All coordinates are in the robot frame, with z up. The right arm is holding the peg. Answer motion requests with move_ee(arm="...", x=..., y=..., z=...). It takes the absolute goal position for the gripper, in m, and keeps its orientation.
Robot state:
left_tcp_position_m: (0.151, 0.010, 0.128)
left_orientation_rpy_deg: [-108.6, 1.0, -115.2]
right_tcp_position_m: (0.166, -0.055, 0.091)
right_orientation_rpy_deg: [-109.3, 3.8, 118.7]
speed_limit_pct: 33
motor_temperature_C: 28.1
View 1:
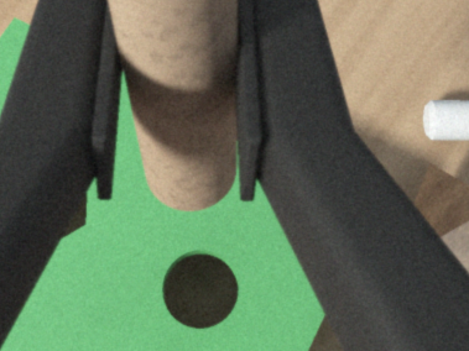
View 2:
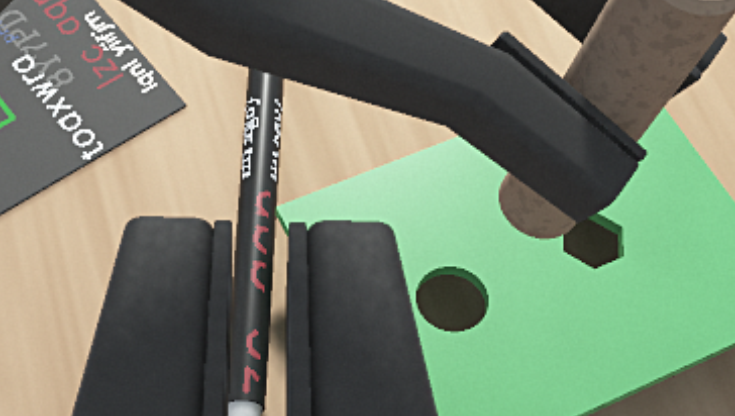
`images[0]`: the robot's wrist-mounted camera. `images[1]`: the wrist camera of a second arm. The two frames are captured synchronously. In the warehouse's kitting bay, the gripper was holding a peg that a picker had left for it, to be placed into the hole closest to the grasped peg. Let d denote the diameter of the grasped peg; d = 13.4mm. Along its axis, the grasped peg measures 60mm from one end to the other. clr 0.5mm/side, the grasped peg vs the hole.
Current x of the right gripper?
0.166
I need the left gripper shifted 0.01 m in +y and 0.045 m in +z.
move_ee(arm="left", x=0.151, y=0.020, z=0.173)
